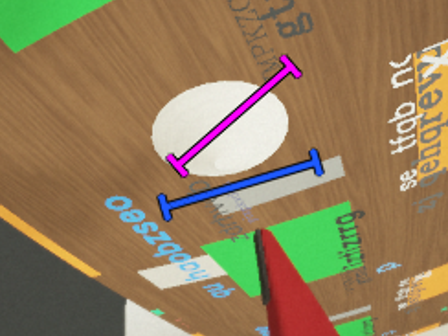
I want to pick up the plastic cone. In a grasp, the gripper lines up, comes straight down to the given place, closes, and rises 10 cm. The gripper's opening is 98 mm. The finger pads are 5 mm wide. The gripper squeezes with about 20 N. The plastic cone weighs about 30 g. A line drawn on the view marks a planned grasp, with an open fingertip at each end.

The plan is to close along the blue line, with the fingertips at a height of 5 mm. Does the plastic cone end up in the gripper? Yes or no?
No
